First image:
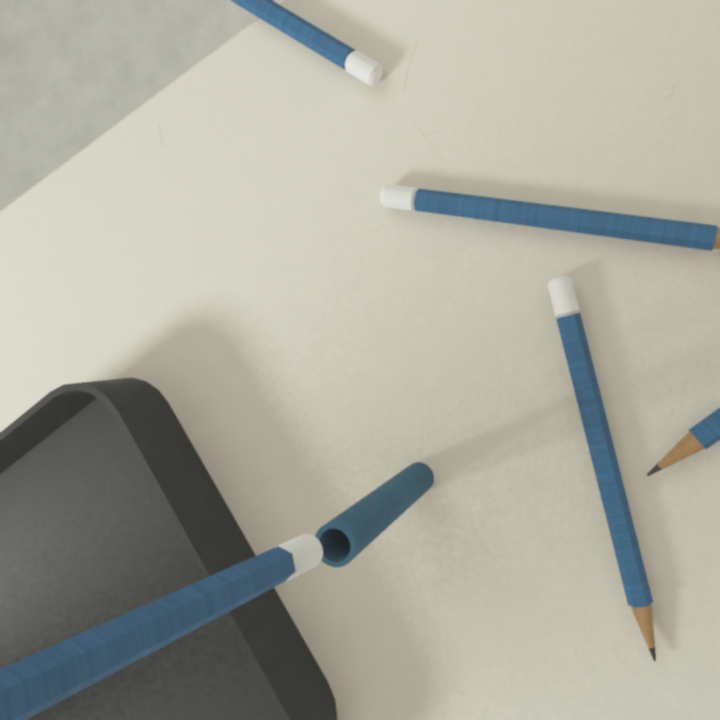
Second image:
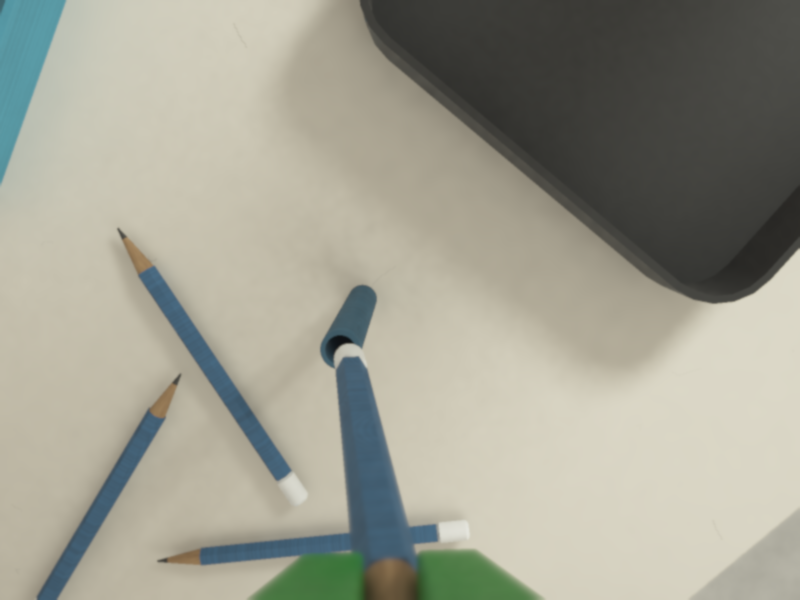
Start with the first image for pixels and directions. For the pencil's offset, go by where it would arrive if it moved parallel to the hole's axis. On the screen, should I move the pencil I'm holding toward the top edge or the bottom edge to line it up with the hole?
bottom

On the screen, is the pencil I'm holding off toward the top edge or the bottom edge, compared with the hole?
top

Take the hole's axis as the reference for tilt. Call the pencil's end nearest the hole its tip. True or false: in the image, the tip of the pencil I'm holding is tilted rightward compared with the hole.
True

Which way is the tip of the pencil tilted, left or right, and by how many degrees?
Right, 7 degrees

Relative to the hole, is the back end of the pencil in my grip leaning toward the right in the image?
No

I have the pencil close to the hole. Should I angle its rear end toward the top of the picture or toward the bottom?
Bottom

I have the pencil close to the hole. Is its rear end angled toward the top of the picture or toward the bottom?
Top

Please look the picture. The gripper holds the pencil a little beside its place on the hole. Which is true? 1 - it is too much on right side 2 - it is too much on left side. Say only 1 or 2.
2

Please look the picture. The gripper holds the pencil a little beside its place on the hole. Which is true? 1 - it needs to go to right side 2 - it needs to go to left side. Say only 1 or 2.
1
